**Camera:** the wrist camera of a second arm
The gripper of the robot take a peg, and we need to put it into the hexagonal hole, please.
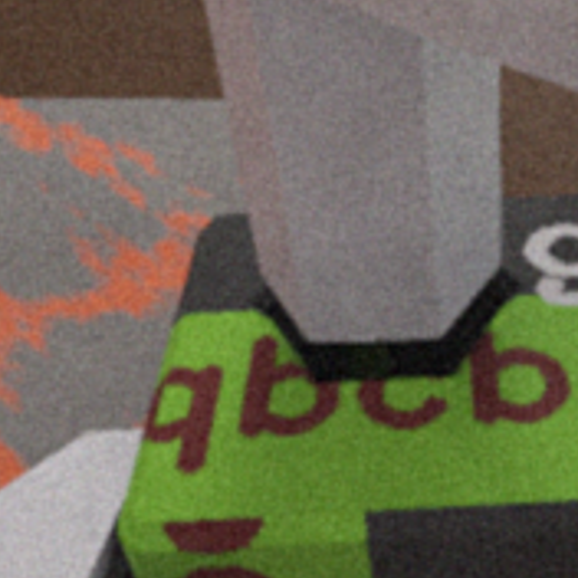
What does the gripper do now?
Turn the peg 2.1° counterclockwise, as seen from its tail end. Then guide it straight in.
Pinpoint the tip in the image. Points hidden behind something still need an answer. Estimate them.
[381, 279]
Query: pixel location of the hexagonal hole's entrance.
[385, 294]
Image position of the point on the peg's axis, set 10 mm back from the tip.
[369, 170]
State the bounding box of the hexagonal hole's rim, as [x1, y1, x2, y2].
[268, 228, 503, 373]
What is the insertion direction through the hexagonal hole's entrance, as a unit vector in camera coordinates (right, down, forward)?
[0.06, 0.79, 0.61]
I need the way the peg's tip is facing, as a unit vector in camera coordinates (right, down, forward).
[0.05, 0.78, 0.62]
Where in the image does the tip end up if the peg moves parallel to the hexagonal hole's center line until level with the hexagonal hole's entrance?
[382, 294]
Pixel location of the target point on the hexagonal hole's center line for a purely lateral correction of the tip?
[384, 279]
